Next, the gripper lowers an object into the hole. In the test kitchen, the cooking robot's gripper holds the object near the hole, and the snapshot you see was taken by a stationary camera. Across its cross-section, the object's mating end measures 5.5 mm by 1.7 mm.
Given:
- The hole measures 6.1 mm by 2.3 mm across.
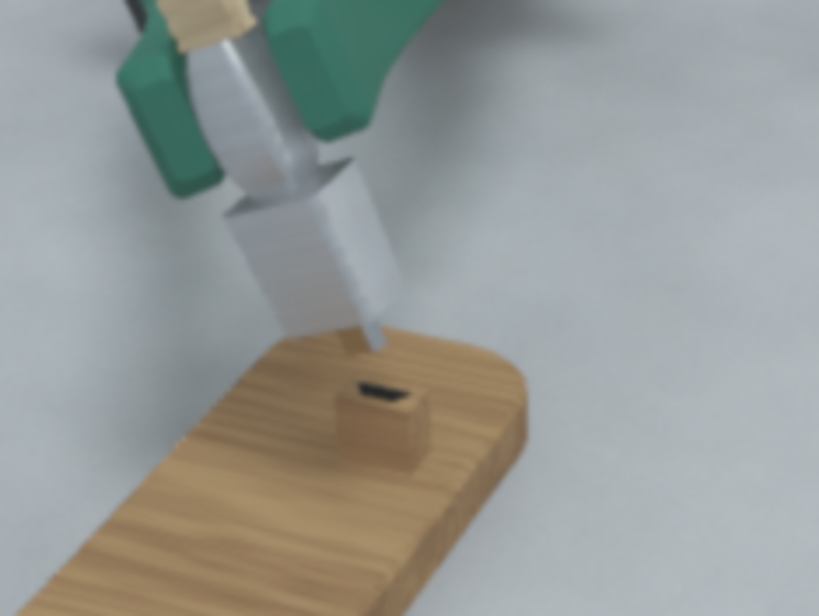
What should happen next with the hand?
Tilt the object's upper end 20° to the right and 12° nearer to the camera, pivoting on its tip. Move the object 1.6 mm to the right and 5.8 mm further from the camera. Then guide it straight in.
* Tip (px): (364, 350)
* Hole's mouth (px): (381, 392)
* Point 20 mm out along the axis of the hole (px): (372, 237)
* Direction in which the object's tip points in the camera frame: [0.38, 0.84, 0.38]
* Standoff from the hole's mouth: 9.3 mm
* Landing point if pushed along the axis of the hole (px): (369, 421)
